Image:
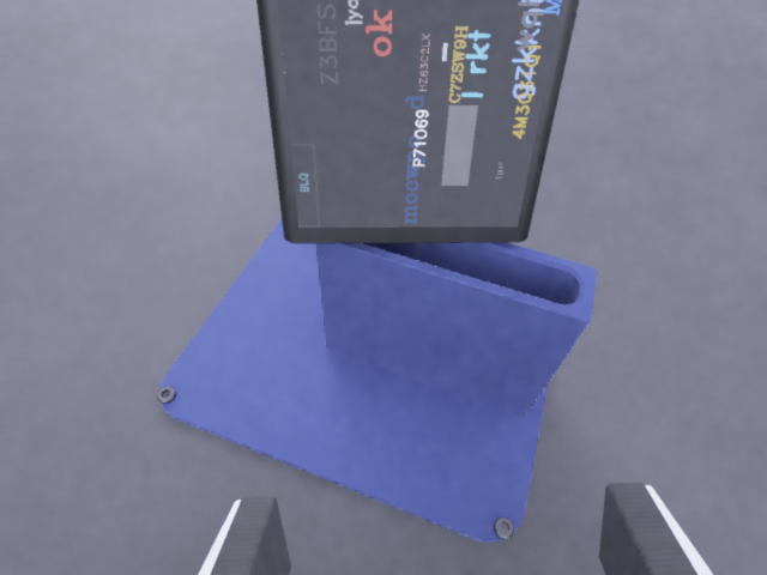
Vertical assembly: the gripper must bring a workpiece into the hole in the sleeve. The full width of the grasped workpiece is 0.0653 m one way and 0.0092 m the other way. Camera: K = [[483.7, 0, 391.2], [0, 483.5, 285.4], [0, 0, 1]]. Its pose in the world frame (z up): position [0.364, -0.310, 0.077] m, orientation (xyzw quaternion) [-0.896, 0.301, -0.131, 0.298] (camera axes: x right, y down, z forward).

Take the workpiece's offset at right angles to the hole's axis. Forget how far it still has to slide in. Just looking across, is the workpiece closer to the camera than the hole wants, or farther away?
farther away

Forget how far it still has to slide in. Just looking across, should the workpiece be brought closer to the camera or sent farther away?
closer

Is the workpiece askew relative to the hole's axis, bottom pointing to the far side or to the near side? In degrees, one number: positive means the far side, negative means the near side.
-16

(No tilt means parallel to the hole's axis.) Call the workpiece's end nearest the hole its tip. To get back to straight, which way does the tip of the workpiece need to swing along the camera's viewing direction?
Away from the camera

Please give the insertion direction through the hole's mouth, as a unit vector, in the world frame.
[0.00, 0.00, -1.00]

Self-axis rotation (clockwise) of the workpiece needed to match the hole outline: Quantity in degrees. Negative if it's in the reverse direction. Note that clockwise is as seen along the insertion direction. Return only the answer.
+23

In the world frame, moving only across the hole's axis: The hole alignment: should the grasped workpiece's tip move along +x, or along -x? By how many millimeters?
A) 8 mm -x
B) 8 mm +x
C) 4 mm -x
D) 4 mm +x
B

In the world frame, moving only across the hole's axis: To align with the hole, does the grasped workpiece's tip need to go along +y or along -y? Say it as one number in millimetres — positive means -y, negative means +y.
+11

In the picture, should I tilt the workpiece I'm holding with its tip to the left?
Yes

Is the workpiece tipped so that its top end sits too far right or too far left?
left
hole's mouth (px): x=454, y=251
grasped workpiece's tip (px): x=407, y=235
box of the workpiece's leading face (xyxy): [287, 227, 525, 243]
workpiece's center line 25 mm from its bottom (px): x=412, y=144
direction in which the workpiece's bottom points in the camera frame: [-0.03, 0.81, 0.58]
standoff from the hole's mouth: 2 mm
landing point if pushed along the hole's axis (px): x=406, y=241
